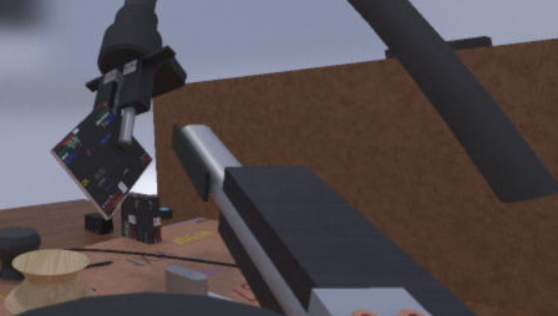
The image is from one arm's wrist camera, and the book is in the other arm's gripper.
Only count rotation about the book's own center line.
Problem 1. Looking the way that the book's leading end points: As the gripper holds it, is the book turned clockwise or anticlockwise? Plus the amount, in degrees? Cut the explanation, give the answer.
12 deg clockwise
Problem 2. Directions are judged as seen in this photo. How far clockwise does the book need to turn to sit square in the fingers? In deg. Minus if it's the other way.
12
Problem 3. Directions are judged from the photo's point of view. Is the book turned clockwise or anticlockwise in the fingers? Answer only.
Anticlockwise
